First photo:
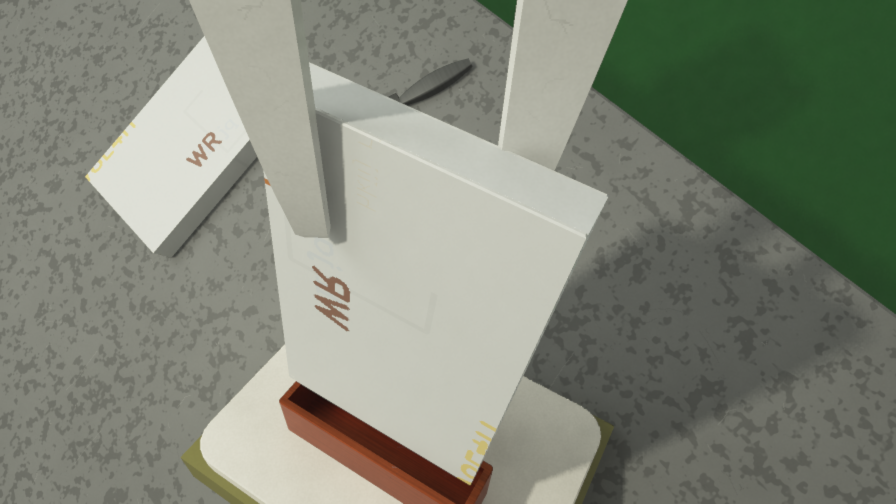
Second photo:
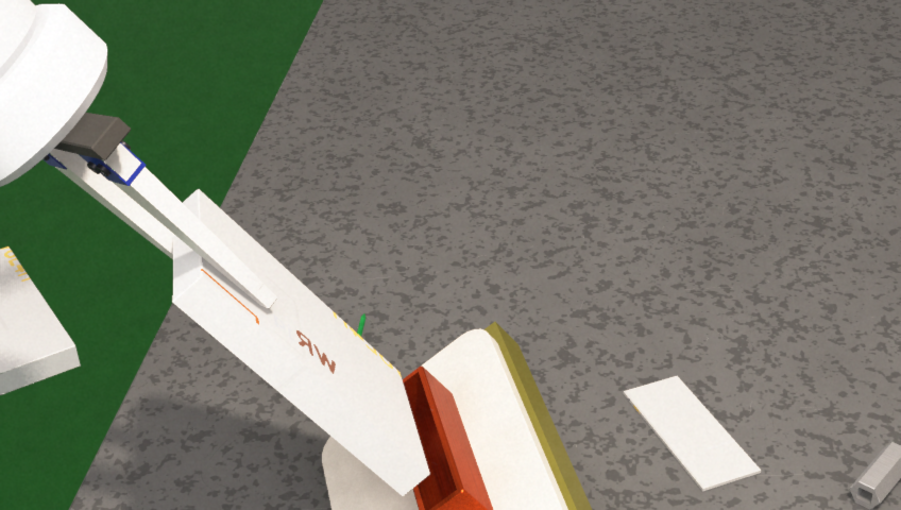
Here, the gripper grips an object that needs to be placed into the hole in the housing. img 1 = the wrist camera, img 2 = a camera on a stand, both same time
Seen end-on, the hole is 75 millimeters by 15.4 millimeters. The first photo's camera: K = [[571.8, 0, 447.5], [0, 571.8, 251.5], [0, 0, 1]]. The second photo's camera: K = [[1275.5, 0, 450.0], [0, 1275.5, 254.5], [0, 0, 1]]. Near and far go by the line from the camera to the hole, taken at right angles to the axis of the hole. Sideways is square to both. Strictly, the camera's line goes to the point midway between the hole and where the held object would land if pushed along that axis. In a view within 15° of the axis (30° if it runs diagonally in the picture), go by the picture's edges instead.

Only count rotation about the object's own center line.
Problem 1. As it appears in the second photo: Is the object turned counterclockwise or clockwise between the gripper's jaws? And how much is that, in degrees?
clockwise, 28 deg
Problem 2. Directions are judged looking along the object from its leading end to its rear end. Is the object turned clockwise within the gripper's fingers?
no
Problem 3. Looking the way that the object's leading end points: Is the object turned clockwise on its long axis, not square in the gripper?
yes
